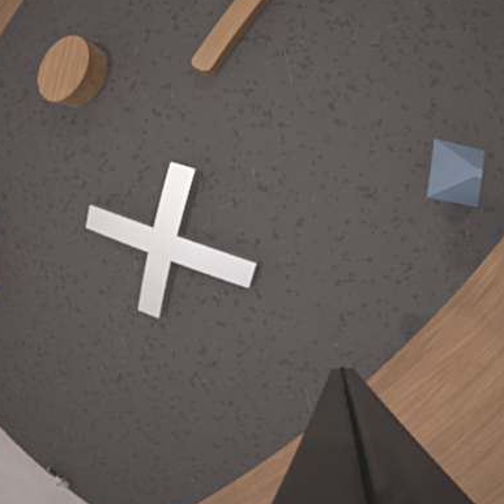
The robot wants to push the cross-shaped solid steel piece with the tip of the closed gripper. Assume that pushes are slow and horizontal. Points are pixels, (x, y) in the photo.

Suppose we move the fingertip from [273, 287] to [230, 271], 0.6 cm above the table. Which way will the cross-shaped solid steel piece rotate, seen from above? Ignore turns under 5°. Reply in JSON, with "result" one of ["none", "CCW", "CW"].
{"result": "none"}
